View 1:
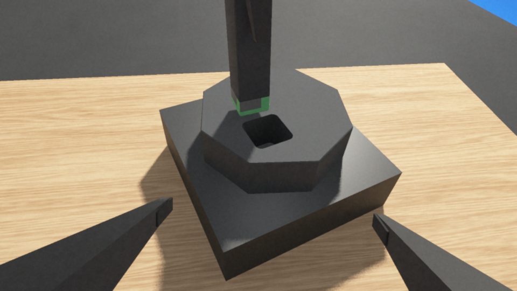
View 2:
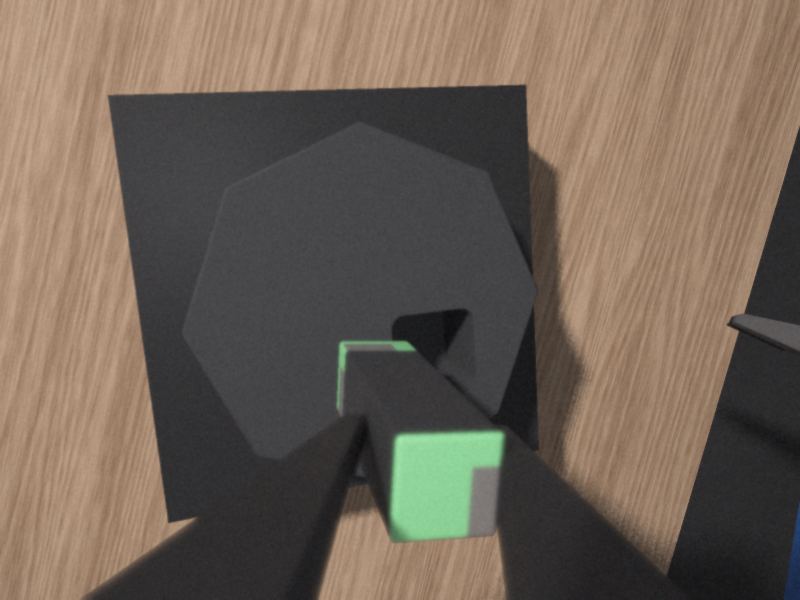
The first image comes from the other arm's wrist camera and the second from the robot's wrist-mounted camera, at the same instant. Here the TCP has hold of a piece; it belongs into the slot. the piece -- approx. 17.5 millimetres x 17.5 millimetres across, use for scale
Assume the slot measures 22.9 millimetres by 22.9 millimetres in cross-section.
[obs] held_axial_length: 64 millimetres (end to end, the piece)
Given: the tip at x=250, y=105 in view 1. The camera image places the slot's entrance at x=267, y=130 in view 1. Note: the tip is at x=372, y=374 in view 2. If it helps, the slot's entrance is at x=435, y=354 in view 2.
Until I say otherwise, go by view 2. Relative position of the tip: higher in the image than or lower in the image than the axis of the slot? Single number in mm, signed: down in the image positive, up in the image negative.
3.0
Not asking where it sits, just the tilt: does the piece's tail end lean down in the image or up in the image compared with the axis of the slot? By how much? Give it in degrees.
down, 1°
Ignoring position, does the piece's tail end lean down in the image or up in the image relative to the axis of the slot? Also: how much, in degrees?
down, 1°
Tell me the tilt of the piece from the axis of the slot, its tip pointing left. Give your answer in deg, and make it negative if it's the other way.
-3
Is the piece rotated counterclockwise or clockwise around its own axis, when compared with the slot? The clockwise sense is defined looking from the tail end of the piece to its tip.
clockwise
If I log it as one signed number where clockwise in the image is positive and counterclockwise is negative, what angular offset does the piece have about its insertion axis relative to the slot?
7°
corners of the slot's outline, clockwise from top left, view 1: x=239, y=123, x=275, y=112, x=295, y=137, x=258, y=150
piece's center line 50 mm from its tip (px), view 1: x=248, y=19
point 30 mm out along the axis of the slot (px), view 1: x=270, y=85
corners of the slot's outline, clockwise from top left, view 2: x=390, y=317, x=472, y=306, x=476, y=388, x=396, y=401
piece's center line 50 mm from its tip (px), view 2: x=425, y=454
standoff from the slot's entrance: 4.8 mm
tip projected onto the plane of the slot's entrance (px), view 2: x=368, y=370
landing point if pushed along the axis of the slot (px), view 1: x=249, y=111
